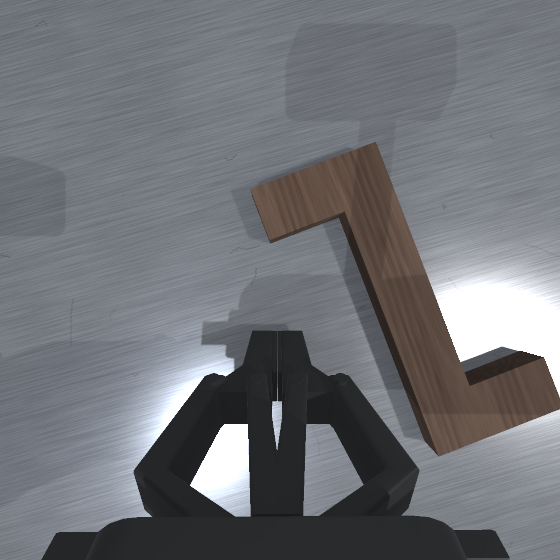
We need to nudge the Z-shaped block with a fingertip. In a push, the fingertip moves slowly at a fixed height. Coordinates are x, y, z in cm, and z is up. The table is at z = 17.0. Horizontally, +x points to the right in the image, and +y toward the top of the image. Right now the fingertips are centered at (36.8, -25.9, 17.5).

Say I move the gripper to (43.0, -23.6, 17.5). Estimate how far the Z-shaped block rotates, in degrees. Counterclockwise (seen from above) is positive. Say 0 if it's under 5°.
0
